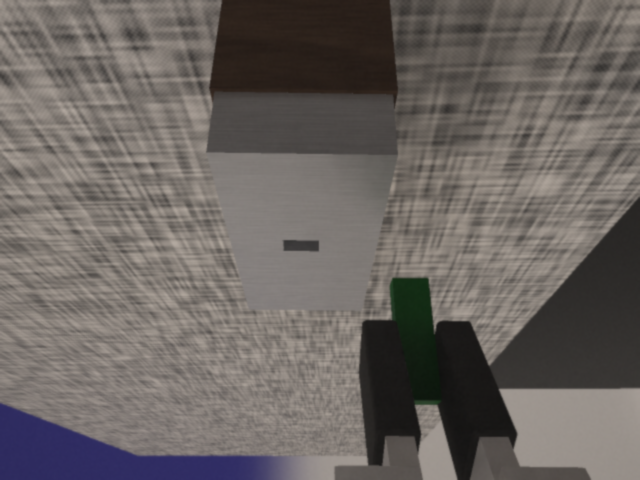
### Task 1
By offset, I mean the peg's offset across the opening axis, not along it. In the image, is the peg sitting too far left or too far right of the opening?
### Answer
Right
